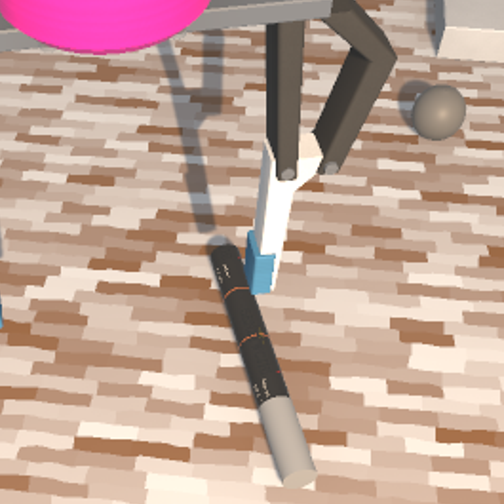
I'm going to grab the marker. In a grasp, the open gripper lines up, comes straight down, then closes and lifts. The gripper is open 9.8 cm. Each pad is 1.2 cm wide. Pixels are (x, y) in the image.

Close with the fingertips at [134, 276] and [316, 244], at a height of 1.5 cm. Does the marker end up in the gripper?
No.
